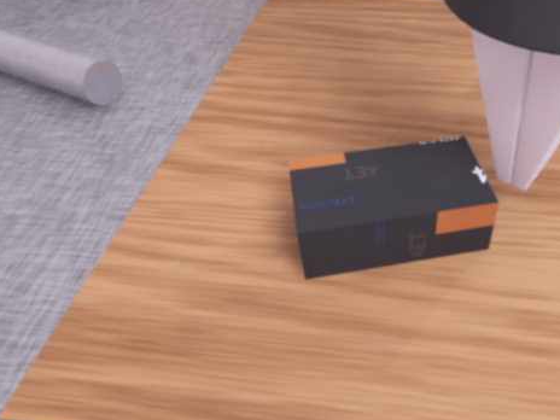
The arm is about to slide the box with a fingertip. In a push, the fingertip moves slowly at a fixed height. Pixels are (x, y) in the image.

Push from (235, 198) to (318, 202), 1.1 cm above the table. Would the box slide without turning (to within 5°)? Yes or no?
Yes
